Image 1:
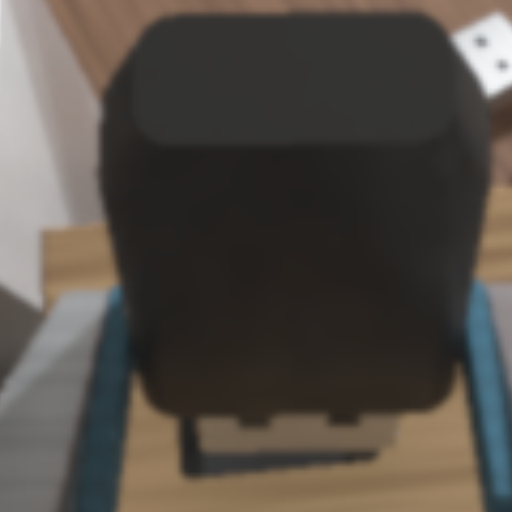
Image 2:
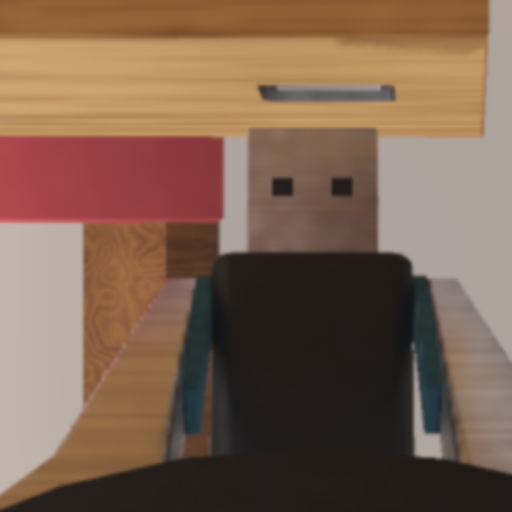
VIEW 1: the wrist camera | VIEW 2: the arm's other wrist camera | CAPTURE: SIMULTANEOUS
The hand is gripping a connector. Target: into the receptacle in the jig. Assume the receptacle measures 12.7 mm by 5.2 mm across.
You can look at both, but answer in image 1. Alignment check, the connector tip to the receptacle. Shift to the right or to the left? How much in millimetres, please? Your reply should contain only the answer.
left, 1.3 mm
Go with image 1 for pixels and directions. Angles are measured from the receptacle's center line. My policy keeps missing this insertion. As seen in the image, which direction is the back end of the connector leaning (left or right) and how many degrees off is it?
Left, 2 degrees
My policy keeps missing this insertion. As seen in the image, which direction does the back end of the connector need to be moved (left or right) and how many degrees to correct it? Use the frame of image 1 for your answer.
Right, 2 degrees
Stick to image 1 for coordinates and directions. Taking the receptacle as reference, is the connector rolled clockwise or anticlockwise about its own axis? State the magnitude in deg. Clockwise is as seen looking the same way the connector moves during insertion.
clockwise, 5°
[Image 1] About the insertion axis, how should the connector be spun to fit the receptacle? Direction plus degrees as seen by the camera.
CCW 5°
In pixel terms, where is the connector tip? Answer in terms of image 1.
(298, 414)
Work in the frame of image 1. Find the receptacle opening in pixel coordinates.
(277, 429)
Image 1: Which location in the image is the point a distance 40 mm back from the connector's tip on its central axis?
(294, 137)
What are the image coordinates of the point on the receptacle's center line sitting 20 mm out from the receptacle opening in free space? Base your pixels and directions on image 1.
(283, 315)
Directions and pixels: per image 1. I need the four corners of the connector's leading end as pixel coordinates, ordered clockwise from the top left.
(202, 379), (393, 376), (396, 450), (201, 453)
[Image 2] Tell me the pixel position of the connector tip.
(312, 133)
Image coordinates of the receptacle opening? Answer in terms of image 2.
(327, 93)
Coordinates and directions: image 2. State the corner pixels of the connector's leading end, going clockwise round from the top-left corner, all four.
(246, 126), (378, 126), (376, 140), (248, 140)
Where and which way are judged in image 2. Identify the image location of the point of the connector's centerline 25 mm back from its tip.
(312, 402)
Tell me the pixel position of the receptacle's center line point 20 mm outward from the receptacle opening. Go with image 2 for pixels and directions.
(320, 304)
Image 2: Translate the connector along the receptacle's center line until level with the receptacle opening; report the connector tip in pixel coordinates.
(313, 91)
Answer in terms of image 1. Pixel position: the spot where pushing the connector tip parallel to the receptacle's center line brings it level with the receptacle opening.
(297, 434)
